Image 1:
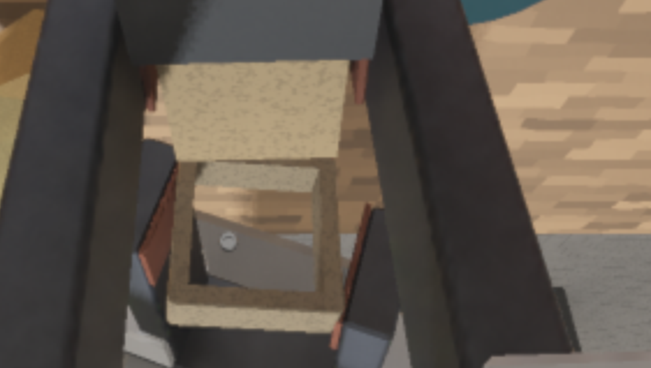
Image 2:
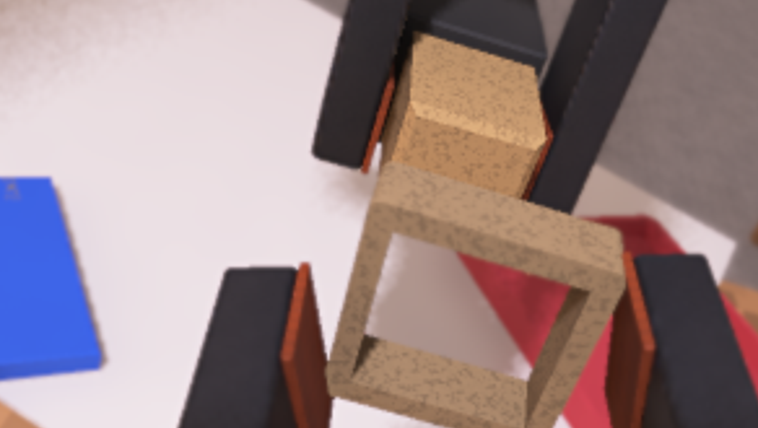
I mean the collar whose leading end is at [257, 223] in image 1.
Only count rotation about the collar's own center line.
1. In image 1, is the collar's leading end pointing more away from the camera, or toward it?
Toward
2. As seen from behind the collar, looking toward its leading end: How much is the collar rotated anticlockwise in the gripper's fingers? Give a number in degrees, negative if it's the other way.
-18
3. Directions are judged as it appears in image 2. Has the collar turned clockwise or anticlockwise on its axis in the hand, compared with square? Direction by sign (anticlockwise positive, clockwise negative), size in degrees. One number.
-18
